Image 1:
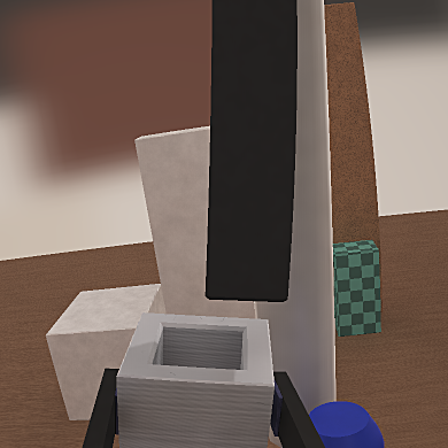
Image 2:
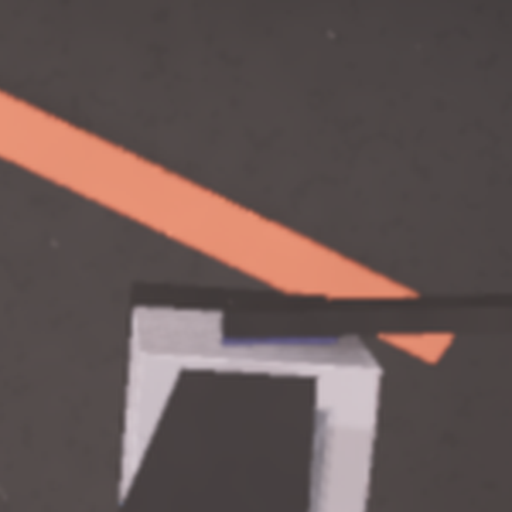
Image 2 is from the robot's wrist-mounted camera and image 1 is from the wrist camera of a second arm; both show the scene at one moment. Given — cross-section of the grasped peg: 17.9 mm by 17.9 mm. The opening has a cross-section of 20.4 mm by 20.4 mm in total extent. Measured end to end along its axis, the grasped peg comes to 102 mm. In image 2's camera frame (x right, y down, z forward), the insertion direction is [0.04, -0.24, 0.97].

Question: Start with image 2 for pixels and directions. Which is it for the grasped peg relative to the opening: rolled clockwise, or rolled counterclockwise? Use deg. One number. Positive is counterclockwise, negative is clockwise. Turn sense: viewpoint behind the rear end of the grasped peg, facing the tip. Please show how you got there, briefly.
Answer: Across its tip, its midline runs from x=185, y=432 to x=307, y=440
Matched to the opening, that would run from x=185, y=430 to x=307, y=442
So it's rolled about 2° counterclockwise
=> +2
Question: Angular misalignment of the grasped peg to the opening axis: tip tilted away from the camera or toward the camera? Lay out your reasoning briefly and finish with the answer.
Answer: Tip at x=246, y=436
20 mm back along its center line: x=236, y=481
If it were straight, that would be at x=261, y=482
The difference has a component of 8.2 px toward the camera
At about 7.95 px/mm, that's 8.2 / 7.95 = 1.0 mm
Its rear end leans asin(1.0 / 20) = 3° that way, so its tip points away from the camera
=> Away
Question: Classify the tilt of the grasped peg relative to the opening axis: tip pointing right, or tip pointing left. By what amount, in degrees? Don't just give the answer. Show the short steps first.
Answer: Tip at x=246, y=436
20 mm back along its center line: x=236, y=481
If it were straight, that would be at x=261, y=482
The difference has a component of 23.3 px left
At about 8.37 px/mm, that's 23.3 / 8.37 = 2.8 mm
Its rear end leans asin(2.8 / 20) = 8° that way, so its tip points right
=> 8 degrees right
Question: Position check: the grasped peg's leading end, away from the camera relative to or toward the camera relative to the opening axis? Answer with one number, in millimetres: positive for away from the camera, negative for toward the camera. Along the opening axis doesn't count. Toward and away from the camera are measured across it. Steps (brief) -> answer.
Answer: Image 2: tip at x=246, y=436, opening at x=250, y=478
Image 1: tip at x=244, y=292, opening at x=200, y=344
Let g be the gap along the axis, d the offset away from image 2's camera, and s the offset to the right in image 2
s ≈ 1.1 mm
In image 2 it looks -5.4 mm out along the axis: 0.31 g + 0.95 d - 0.01 s = -5.4
In image 1 it looks 12.3 mm out along the axis: 0.89 g - 0.15 d - 0.43 s = 12.3
Solving: g = 12.7 mm, d = -9.8 mm
=> -9.8
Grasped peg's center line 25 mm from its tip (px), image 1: x=249, y=183
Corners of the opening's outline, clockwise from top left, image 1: x=163, y=323, x=243, y=328, x=243, y=368, x=151, y=362
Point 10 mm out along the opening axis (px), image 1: x=201, y=305
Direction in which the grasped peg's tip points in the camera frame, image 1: [-0.02, 0.98, 0.21]
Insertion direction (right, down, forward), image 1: [0.00, 0.94, 0.35]
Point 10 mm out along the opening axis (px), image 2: x=257, y=500
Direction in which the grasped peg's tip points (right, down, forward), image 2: [0.19, -0.23, 0.95]
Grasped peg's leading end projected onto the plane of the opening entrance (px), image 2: x=238, y=411
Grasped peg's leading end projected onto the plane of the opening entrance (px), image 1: x=241, y=341
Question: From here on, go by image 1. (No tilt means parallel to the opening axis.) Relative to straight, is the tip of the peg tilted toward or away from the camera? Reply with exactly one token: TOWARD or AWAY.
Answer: TOWARD
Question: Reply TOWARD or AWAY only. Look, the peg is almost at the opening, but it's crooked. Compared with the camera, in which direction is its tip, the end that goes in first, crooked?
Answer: TOWARD
